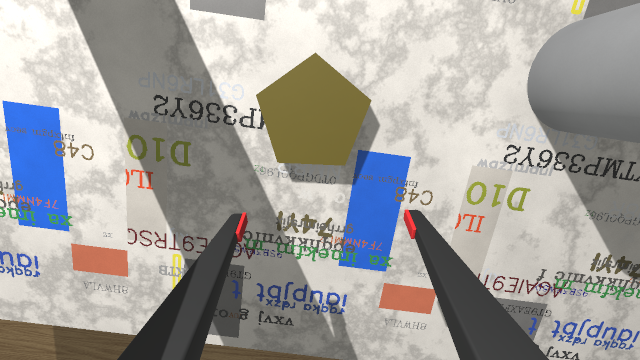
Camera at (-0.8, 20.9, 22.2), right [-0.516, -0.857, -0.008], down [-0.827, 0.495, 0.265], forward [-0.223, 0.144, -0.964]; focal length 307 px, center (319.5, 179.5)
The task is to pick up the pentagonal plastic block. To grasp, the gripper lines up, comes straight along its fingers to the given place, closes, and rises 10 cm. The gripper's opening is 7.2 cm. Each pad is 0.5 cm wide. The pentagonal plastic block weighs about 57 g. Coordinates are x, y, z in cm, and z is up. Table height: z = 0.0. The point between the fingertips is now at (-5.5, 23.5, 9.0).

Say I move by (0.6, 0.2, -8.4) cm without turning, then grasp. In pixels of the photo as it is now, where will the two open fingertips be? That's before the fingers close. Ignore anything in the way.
(267, 166) and (367, 164)

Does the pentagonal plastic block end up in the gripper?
No.

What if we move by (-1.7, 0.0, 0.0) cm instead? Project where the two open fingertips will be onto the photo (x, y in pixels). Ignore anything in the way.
(267, 245) and (420, 242)

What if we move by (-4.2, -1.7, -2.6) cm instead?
(325, 244) and (453, 241)

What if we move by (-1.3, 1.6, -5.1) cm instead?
(257, 214) and (370, 212)
